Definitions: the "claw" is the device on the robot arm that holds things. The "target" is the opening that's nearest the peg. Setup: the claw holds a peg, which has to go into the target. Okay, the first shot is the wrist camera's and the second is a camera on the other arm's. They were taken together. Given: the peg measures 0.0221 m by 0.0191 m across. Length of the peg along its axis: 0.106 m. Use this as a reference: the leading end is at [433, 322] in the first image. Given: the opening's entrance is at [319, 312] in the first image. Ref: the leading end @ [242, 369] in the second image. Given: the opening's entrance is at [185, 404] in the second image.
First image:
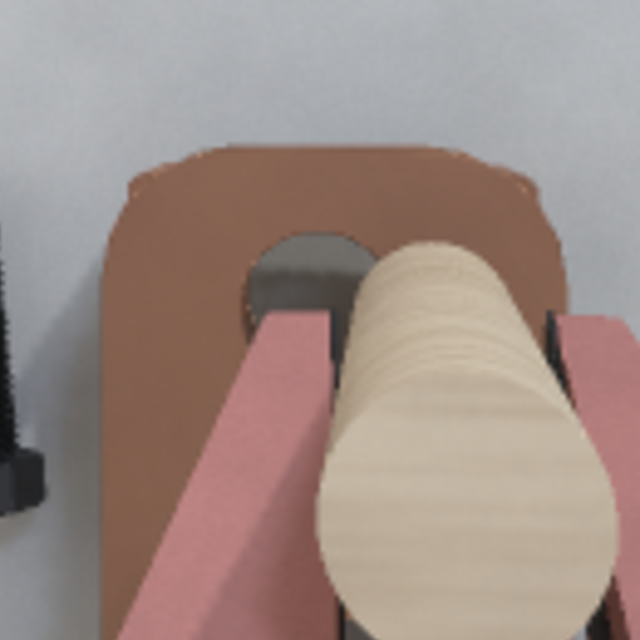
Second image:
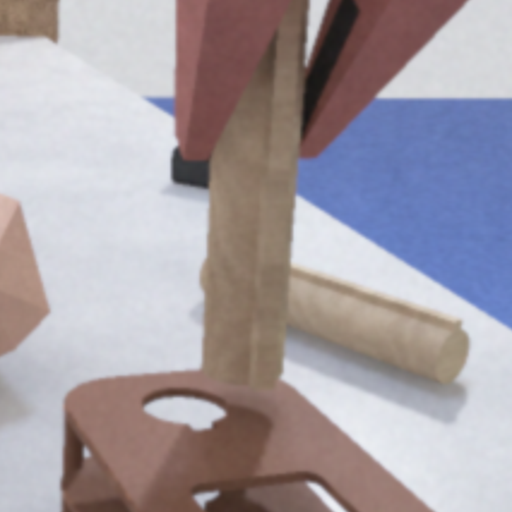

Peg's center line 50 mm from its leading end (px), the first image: [443, 388]
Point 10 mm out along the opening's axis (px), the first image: [318, 322]
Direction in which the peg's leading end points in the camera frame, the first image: [0.15, 0.08, 0.99]
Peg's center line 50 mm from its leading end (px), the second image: [254, 158]
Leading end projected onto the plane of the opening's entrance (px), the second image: [239, 399]
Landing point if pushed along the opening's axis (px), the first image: [429, 315]
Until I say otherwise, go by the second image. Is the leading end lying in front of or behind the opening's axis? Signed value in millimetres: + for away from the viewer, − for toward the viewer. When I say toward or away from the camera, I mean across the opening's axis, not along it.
5.5
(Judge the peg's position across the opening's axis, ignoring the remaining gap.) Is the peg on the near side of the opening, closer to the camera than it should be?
No
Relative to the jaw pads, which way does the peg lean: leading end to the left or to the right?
Right
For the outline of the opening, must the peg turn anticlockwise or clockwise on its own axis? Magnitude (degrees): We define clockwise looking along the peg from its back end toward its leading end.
0°
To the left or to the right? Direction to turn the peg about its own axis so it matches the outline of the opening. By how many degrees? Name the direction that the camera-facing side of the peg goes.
0°
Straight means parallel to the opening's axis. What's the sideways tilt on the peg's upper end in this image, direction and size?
Left, 2°
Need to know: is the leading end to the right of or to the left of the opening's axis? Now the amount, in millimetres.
Right, 12.5 mm
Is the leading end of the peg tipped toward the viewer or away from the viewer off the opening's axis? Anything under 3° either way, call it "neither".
neither
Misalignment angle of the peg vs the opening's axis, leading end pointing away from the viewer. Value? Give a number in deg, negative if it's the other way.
1
